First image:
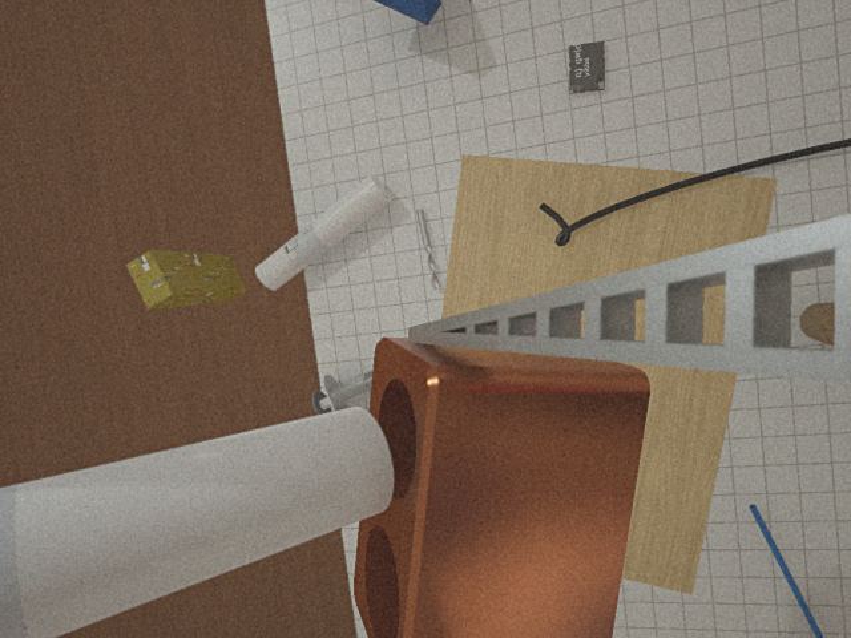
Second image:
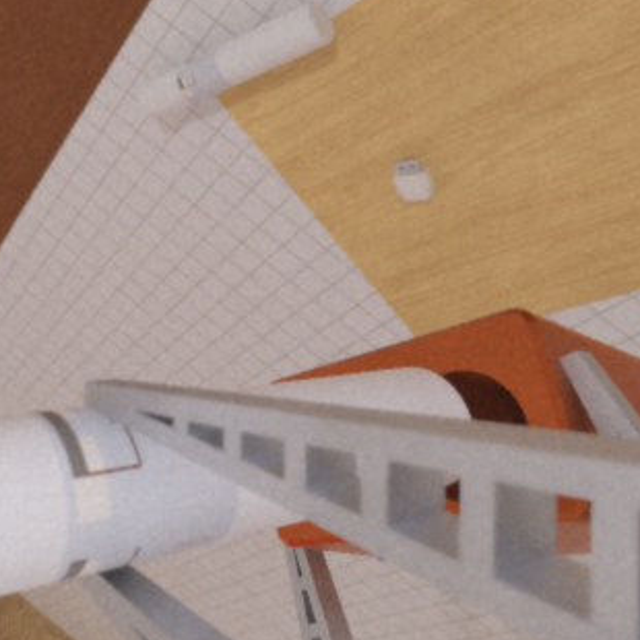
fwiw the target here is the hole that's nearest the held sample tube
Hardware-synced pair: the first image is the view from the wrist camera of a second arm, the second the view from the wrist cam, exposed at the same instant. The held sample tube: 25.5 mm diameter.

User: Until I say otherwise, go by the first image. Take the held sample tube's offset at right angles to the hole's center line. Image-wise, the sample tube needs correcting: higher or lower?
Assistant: Higher
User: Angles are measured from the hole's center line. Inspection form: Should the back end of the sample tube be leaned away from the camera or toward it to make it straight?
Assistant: The back end should be leaned 10° away from the camera.
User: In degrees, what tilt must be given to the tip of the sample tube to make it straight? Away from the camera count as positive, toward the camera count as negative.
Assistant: -10°
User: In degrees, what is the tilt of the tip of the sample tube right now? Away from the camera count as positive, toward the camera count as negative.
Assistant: +10°
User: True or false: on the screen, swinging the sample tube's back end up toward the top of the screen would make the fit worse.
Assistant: False
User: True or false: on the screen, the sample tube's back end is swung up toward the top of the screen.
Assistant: False
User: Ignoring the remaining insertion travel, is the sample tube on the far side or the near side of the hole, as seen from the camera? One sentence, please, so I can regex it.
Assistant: It is on the far side.
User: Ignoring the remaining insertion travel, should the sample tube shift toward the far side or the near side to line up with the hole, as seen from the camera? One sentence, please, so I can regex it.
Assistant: It should shift toward the near side.
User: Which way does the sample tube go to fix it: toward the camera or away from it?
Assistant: Toward the camera, 4.5 mm.
